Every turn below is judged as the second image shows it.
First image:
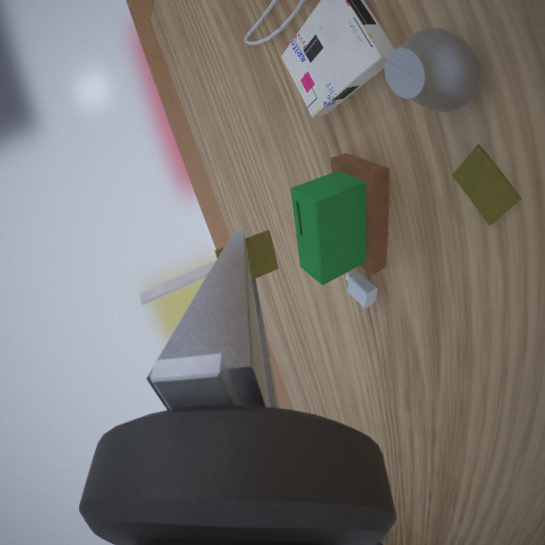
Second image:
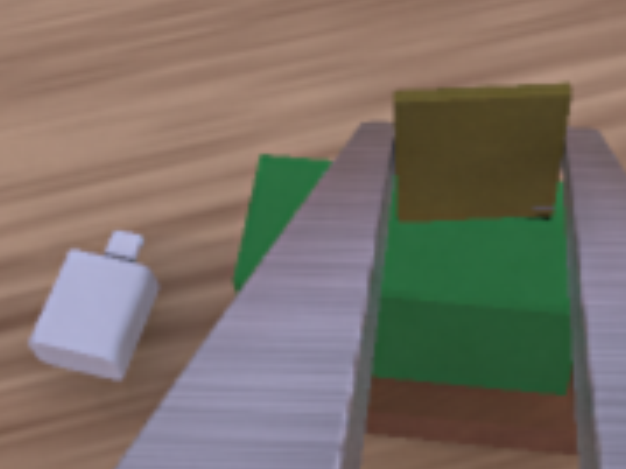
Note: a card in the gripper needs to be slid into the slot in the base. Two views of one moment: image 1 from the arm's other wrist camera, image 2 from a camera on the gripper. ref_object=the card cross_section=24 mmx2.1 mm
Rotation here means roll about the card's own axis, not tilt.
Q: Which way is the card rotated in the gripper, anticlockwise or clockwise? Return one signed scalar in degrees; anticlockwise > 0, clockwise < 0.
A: 6
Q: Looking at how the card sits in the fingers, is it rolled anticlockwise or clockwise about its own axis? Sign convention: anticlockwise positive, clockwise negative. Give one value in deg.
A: 6
